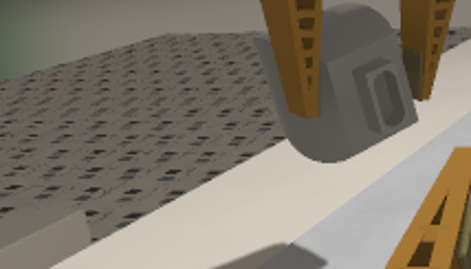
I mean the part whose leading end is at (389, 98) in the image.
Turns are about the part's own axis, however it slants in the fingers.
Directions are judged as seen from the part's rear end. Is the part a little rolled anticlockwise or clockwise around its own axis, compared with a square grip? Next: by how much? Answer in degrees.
17.7° clockwise
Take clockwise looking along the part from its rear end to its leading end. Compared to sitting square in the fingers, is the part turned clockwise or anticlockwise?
clockwise
